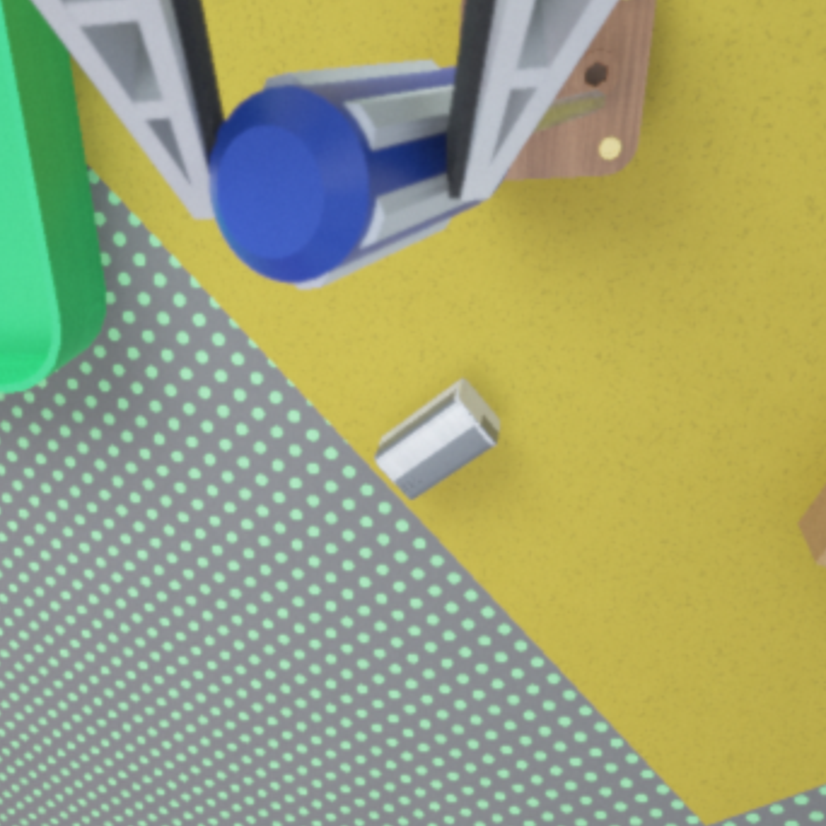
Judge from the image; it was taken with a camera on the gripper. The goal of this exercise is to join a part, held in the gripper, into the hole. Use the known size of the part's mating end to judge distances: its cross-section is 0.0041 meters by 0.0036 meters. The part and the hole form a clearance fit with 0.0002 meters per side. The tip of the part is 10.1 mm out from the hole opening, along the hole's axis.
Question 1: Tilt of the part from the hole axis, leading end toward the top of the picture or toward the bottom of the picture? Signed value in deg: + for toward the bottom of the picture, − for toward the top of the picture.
0.3

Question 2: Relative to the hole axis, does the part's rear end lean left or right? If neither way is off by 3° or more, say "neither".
Left

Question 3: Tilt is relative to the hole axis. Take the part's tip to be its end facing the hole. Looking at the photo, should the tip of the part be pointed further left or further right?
It should be pointed further left.

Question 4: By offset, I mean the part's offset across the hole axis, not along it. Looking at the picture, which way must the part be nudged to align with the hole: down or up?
Up

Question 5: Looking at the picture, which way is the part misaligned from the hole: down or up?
Down

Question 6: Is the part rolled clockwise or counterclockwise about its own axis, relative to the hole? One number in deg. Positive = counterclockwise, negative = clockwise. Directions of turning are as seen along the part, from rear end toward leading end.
-0.5

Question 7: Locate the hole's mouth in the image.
[596, 75]

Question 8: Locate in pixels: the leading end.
[595, 101]

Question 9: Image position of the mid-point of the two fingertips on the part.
[338, 180]

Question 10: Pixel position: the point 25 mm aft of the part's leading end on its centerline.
[561, 111]

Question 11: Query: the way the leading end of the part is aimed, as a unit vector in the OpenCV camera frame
[0.53, -0.43, 0.72]

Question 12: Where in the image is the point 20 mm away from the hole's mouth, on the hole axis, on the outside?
[600, 81]

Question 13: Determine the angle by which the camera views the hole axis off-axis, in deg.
3.8

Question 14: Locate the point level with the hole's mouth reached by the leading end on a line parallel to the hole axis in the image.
[594, 97]
